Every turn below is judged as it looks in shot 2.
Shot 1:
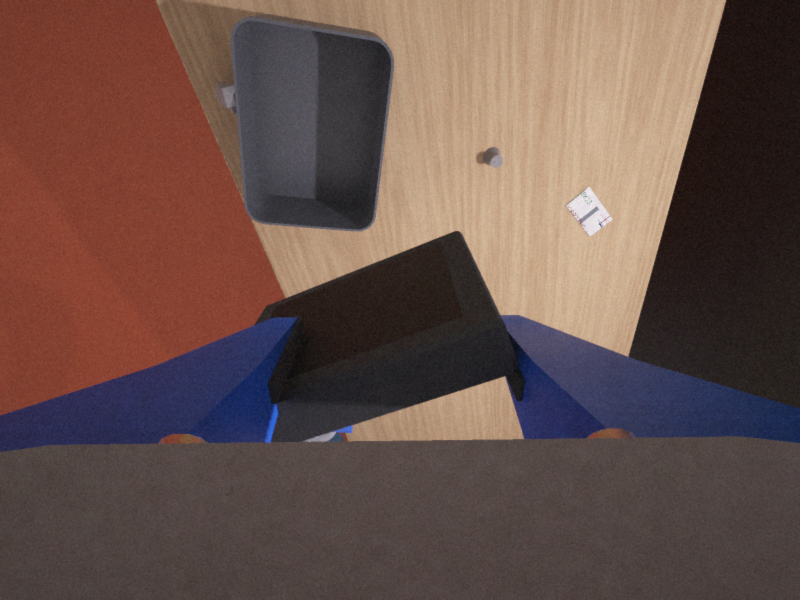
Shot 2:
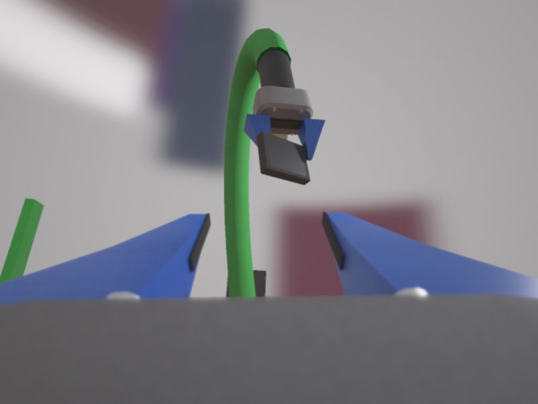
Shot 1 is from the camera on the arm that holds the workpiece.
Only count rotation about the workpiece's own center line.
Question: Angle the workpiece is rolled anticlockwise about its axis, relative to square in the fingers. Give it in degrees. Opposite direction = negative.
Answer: -22.4
